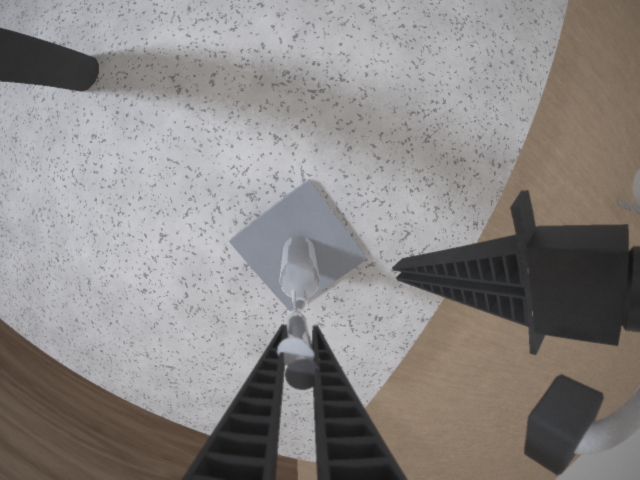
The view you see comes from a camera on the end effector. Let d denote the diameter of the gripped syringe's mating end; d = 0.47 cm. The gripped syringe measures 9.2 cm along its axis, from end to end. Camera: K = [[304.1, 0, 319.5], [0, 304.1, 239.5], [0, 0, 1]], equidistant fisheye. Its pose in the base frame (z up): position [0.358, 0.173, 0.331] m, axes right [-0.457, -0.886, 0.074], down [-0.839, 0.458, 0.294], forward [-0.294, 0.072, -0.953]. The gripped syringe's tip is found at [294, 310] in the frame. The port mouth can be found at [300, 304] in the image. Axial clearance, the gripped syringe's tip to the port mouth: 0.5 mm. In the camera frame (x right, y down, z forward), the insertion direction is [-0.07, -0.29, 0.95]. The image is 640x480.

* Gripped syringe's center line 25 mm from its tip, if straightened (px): [294, 329]
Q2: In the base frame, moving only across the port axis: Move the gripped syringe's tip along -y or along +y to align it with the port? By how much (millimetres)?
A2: 5.7 mm -y
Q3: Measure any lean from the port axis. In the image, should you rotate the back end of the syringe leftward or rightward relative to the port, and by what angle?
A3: Leftward, 2.4°
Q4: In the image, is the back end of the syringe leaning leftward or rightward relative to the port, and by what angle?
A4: Rightward, 2.4°
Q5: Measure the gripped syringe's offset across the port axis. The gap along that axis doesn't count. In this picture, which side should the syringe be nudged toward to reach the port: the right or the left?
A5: It should be nudged toward the right.
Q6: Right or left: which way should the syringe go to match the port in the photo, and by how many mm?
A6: Right, 4.1 mm
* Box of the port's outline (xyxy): [294, 299, 305, 309]
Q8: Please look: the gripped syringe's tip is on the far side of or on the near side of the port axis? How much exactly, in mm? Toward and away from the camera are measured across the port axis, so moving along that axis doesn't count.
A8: 4.4 mm to the far side
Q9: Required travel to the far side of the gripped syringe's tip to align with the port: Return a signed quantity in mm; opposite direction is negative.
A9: -4.4
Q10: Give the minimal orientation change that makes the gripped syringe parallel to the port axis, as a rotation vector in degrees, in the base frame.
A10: [-7, -9, 0]
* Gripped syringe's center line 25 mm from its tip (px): [296, 322]
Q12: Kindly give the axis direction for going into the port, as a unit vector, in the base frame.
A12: [0.00, 0.00, -1.00]
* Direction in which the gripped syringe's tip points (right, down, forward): [-0.12, -0.10, 0.99]
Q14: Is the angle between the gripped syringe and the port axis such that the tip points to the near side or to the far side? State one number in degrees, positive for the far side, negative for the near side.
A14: 11.1
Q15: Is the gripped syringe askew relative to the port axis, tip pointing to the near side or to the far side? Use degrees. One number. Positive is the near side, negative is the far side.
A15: -11.1
